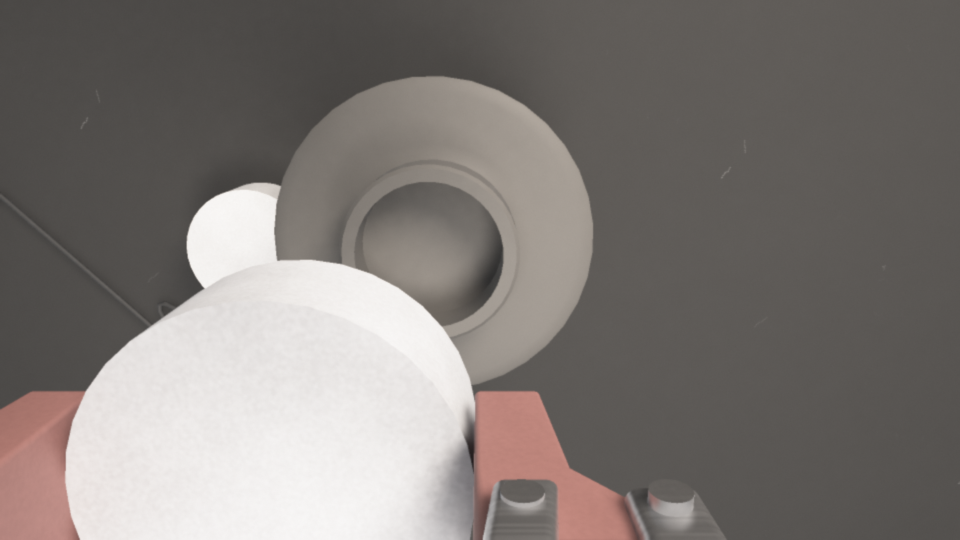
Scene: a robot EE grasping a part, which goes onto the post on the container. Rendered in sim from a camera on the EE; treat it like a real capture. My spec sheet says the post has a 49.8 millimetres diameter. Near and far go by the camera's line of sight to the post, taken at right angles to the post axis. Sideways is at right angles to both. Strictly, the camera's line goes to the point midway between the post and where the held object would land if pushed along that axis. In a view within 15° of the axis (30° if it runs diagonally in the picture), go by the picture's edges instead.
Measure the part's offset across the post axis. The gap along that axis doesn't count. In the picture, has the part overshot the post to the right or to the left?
It has overshot to the left.

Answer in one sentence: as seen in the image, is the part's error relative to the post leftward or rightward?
Its error is leftward.

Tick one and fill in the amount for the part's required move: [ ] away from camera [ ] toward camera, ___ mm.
Toward camera, 15.6 mm

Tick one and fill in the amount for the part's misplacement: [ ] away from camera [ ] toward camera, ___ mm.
Away from camera, 15.6 mm
